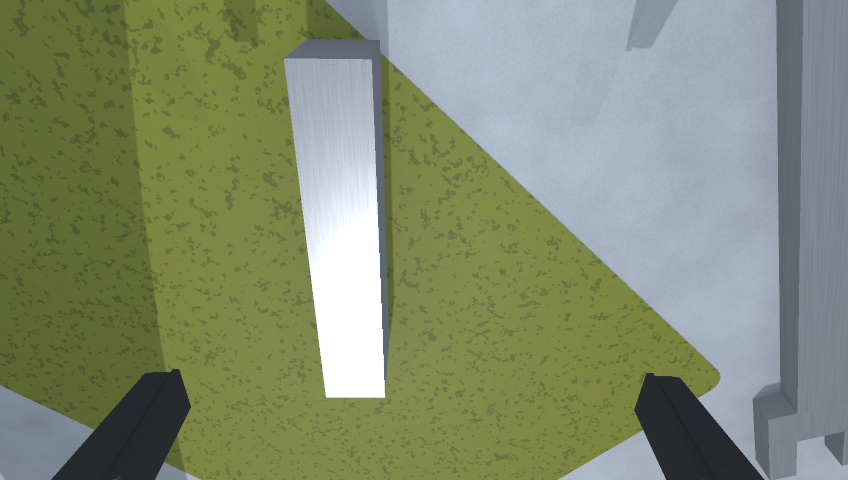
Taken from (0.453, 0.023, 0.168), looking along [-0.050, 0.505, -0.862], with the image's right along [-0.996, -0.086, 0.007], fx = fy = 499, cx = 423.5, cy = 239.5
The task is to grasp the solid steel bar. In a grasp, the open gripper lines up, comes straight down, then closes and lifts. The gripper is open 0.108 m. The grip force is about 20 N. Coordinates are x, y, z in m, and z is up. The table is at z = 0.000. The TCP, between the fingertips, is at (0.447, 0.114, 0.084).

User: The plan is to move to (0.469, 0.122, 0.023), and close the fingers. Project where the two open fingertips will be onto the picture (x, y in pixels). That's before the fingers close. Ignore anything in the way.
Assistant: (195, 266) and (504, 270)

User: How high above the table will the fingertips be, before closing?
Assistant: 0.023 m

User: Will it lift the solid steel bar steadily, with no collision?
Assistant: Yes
